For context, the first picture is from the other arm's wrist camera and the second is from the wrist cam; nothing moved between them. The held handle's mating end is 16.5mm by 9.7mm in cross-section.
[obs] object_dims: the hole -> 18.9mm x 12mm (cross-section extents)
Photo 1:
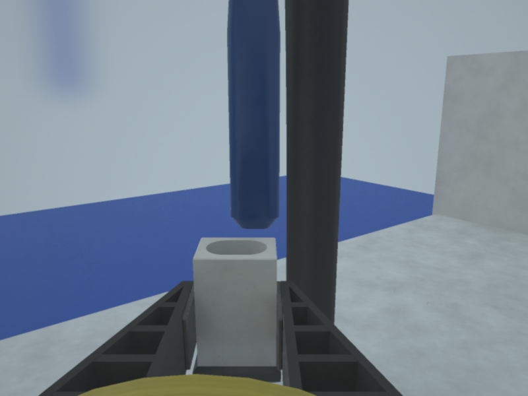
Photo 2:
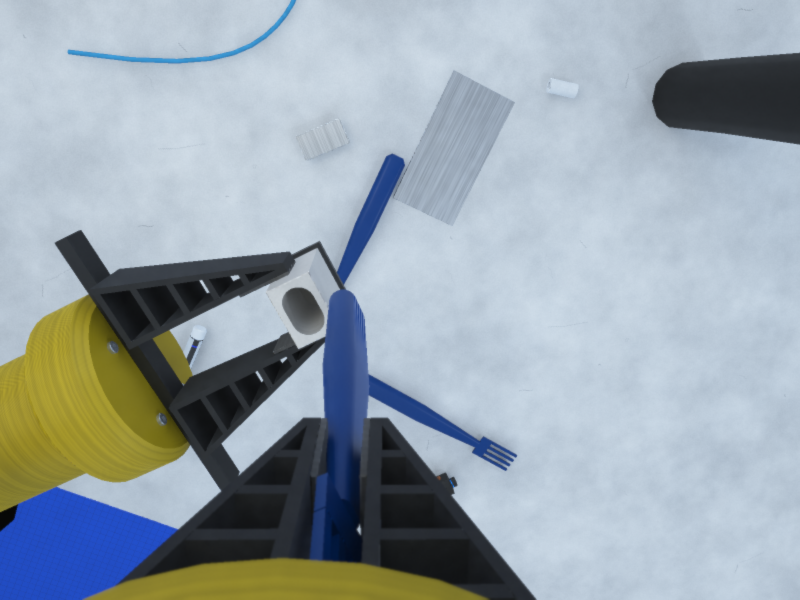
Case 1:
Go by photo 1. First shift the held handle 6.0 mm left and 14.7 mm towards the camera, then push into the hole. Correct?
No. Swing the held handle's tail end 2° towards the camera, pivoting on its leading end. Twist it 3° counterclockwise, as seen from its tail end. Then make that move, and guide it straight in.
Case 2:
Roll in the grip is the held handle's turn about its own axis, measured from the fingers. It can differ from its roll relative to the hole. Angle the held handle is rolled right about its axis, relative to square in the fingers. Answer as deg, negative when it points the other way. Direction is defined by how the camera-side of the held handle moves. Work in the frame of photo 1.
+23
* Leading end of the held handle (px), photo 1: [255, 226]
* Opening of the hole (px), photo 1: [236, 247]
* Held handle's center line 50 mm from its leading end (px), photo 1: [253, 73]
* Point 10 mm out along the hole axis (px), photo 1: [236, 216]
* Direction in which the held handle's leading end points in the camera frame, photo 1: [0.00, 0.97, 0.22]
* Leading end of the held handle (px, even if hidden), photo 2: [347, 307]
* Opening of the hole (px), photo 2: [303, 311]
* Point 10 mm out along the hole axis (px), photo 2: [300, 320]
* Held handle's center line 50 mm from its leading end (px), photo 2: [346, 360]
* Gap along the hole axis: 1.6 mm
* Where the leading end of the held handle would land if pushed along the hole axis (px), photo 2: [347, 306]
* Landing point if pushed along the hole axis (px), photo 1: [255, 230]
